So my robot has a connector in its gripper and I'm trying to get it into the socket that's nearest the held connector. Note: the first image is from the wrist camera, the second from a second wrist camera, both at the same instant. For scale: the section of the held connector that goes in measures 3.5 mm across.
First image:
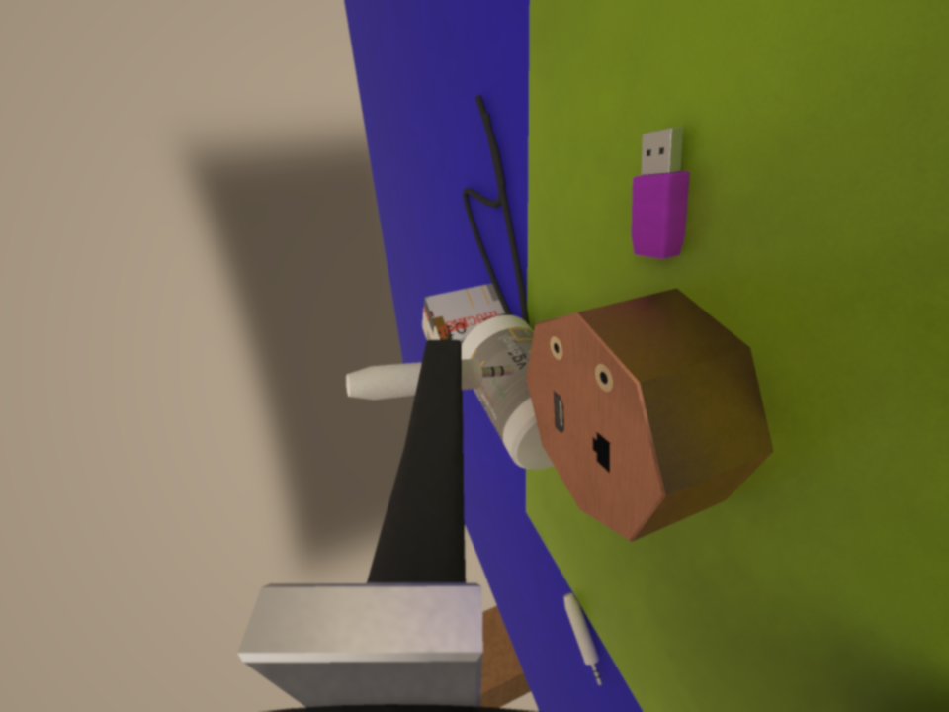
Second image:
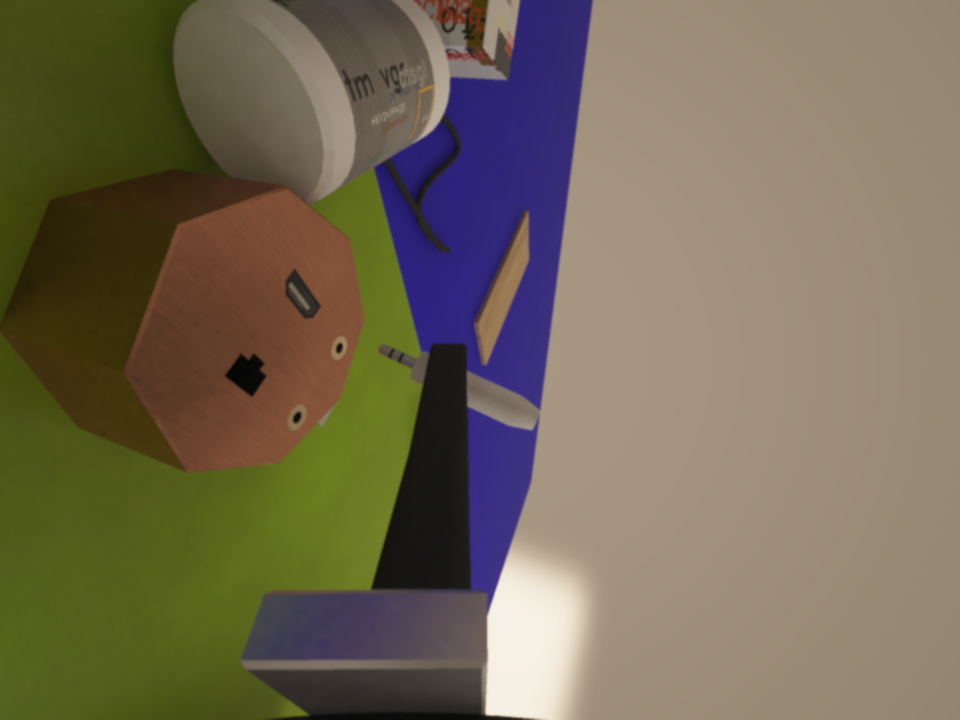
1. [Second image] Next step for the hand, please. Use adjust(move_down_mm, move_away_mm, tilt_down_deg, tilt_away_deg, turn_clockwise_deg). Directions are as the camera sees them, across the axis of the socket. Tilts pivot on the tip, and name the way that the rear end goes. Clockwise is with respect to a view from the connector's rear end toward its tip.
adjust(3.5, 3.4, -10, -9, 0)
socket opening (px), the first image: (556, 348)
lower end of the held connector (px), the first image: (512, 369)
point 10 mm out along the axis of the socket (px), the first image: (531, 354)
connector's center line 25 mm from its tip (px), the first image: (445, 376)
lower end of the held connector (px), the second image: (379, 347)
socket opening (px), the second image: (339, 348)
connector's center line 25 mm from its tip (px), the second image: (448, 379)
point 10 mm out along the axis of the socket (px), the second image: (364, 354)
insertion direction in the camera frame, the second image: [-0.93, -0.23, 0.27]
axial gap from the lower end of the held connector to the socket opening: 17 mm
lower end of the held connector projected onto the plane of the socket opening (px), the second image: (336, 336)
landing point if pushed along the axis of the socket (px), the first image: (554, 358)
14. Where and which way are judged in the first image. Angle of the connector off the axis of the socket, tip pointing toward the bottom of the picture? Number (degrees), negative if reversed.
+9
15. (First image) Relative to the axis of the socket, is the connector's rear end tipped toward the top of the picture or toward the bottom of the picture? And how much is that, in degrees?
9° up
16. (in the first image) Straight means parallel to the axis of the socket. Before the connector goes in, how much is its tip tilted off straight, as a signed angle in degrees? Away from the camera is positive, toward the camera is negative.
+10°
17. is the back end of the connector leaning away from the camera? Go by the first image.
no
